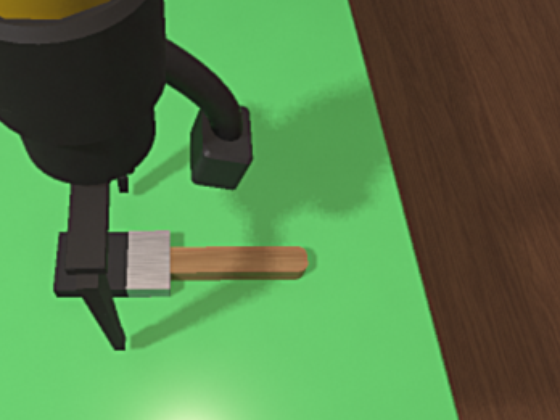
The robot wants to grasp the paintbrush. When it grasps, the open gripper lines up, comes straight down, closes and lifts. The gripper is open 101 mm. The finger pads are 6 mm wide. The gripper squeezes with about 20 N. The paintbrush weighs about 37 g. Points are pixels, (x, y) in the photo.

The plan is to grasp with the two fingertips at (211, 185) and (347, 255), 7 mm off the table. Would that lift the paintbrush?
No
